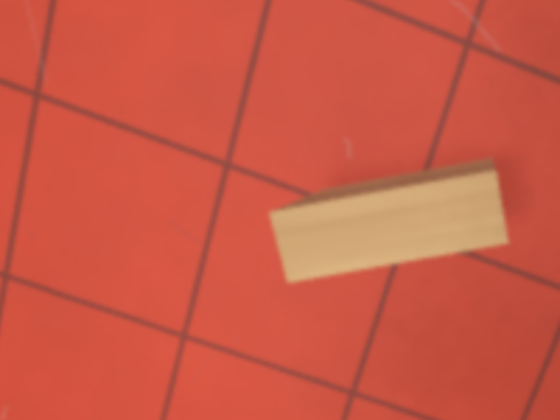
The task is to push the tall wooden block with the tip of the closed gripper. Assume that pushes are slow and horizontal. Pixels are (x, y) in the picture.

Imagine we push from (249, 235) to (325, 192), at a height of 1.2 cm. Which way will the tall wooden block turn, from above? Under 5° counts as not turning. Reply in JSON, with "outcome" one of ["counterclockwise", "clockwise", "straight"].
{"outcome": "clockwise"}
